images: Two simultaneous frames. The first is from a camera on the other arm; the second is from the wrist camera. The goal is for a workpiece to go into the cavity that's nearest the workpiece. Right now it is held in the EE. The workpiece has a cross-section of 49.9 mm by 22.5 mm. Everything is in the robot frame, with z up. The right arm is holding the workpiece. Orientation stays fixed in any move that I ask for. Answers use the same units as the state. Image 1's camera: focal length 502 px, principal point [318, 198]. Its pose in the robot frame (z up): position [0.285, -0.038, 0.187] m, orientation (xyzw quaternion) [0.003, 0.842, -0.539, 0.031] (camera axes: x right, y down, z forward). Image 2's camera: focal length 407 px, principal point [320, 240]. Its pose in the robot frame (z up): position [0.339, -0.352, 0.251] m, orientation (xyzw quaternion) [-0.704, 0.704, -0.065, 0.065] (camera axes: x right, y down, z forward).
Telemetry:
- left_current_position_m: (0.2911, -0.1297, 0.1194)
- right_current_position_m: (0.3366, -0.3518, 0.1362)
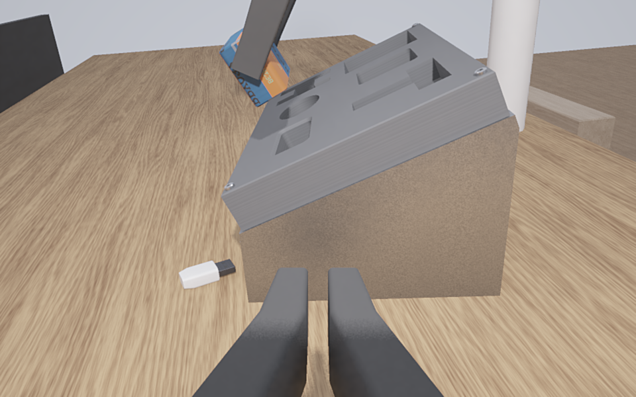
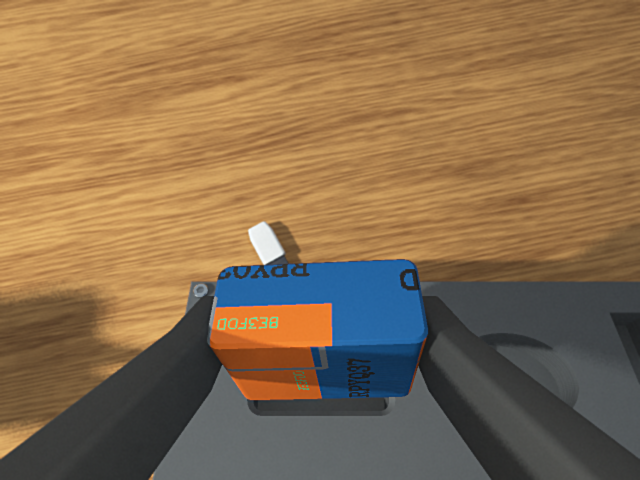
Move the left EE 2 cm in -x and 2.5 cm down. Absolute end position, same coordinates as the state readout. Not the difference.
(0.2711, -0.1297, 0.0944)
